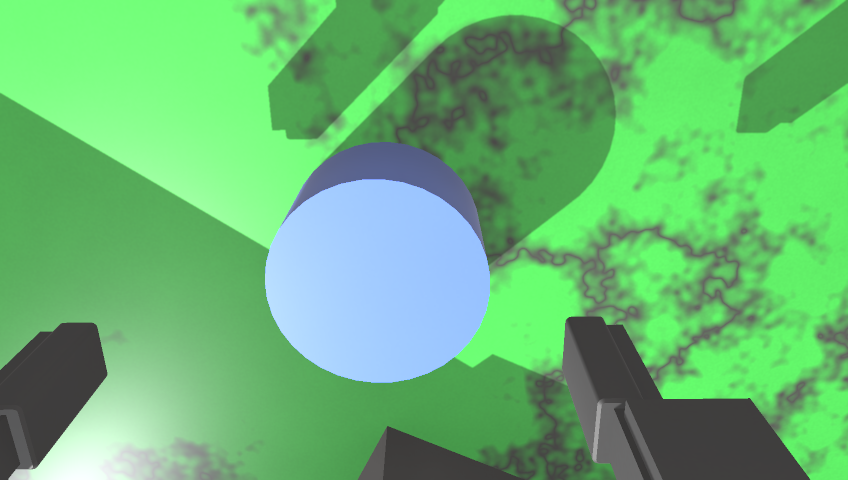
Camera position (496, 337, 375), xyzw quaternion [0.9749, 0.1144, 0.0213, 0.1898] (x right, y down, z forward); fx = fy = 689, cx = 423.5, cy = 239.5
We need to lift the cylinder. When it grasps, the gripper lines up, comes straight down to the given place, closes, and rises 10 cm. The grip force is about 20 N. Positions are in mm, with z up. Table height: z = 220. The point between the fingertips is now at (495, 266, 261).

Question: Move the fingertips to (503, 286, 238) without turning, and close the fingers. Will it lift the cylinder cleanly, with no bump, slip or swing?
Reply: Yes.

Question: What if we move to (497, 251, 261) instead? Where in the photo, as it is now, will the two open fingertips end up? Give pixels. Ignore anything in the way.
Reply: (112, 417) and (552, 412)
